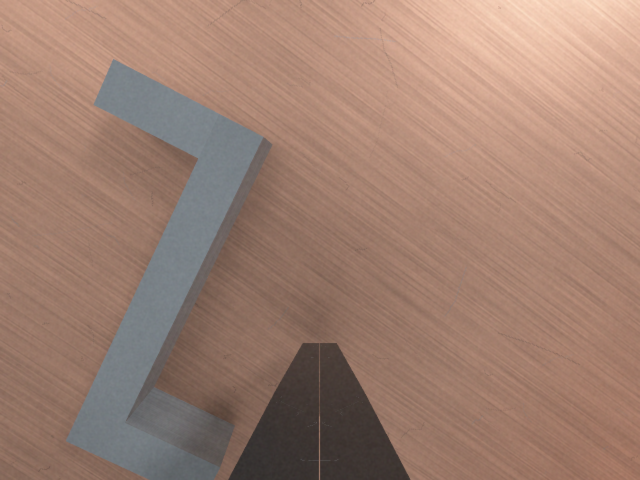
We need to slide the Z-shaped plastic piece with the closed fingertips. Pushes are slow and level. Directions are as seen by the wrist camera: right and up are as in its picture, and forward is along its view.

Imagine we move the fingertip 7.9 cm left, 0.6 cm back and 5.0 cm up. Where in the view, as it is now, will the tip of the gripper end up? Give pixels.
(78, 217)

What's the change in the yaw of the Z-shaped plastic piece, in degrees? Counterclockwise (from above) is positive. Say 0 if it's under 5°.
27
